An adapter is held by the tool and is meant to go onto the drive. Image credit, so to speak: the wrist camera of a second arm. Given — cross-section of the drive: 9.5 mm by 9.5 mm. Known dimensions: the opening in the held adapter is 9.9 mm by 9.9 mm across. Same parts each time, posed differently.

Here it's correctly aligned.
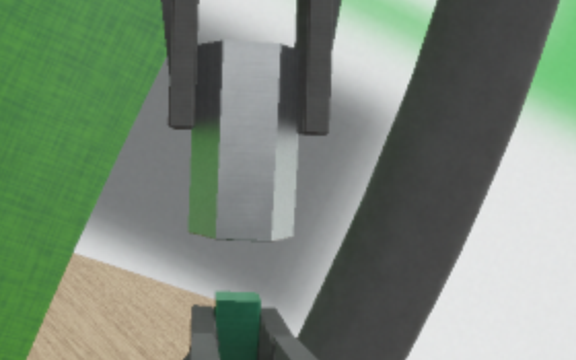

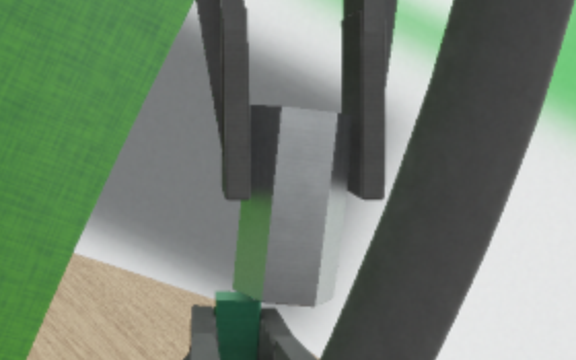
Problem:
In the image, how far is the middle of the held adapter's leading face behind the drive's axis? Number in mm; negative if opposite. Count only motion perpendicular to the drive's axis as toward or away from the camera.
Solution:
1.5
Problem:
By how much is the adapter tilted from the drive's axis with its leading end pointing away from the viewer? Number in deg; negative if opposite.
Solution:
1

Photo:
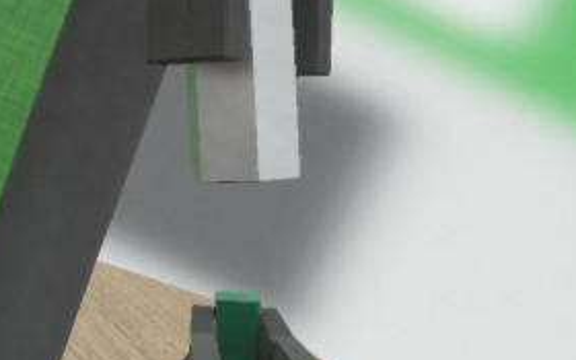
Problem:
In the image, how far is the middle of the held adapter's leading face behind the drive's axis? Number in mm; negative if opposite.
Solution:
-8.8

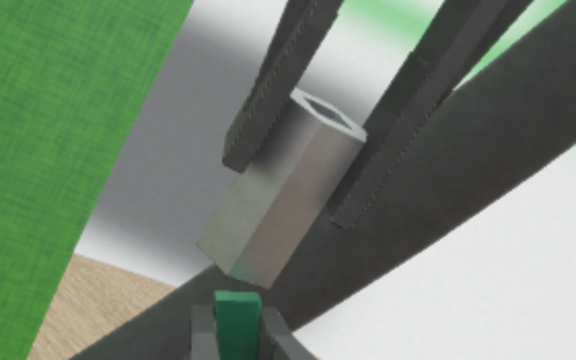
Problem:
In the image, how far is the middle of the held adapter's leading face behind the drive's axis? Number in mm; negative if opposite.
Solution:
12.2
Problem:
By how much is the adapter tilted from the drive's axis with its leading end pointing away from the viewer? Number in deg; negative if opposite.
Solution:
17

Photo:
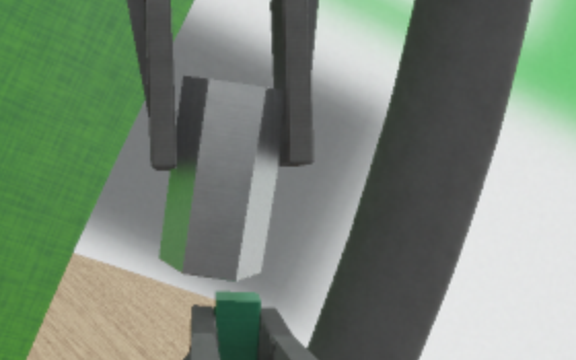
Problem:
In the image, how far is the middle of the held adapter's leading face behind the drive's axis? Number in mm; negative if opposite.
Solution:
2.1
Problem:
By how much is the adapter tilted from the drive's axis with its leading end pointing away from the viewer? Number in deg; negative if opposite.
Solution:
5
